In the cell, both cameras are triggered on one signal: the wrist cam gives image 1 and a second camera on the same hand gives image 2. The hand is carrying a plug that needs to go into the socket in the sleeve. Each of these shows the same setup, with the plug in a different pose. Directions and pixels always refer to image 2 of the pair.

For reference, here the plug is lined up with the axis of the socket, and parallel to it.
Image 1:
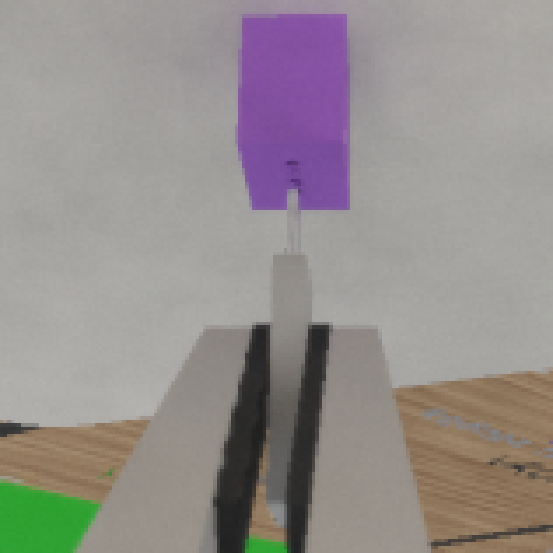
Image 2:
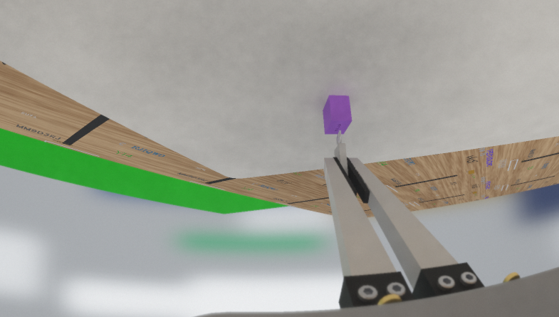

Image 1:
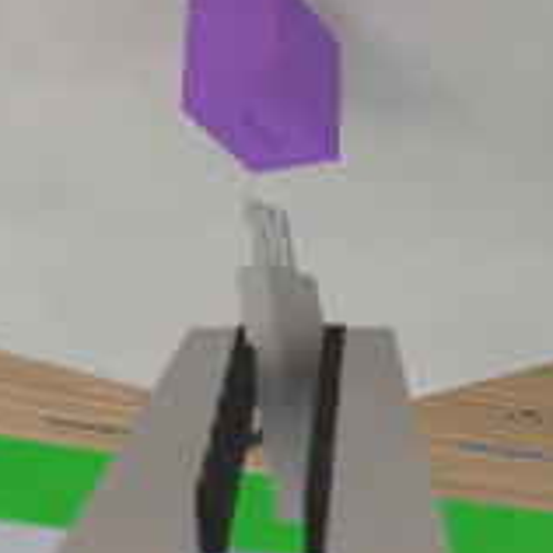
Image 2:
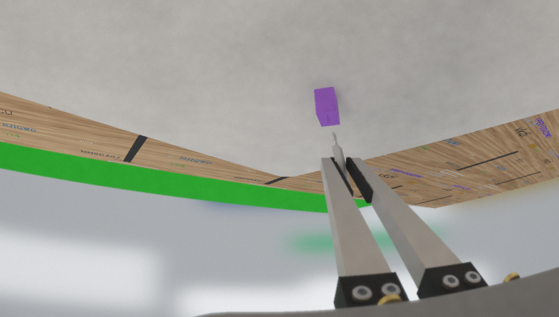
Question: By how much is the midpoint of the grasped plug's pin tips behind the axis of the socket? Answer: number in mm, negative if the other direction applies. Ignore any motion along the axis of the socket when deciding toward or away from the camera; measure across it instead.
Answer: -4

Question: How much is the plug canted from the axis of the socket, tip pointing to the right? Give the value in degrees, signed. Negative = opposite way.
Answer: -8.7
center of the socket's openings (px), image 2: [328, 119]
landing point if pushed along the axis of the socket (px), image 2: [331, 115]
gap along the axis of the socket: 10 mm

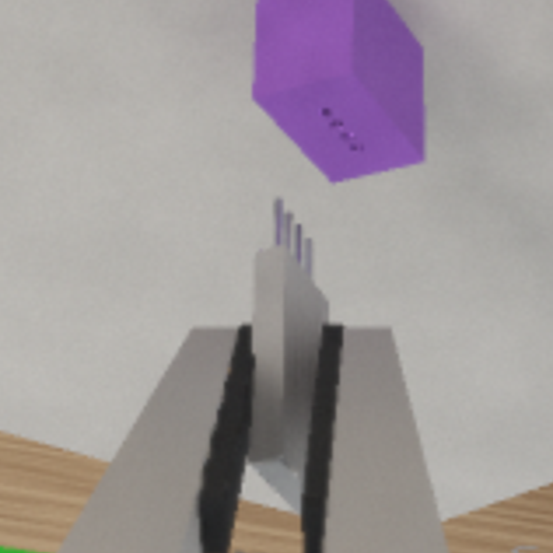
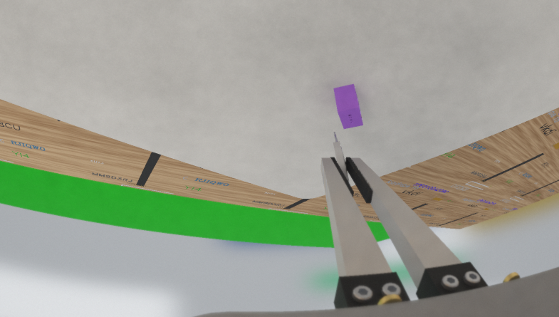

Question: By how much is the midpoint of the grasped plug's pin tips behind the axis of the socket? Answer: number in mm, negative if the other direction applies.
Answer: +11

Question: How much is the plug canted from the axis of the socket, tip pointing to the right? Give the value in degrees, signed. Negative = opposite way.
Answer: -4.1
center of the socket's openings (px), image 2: [350, 118]
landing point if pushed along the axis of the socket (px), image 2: [335, 132]
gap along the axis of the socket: 3 mm
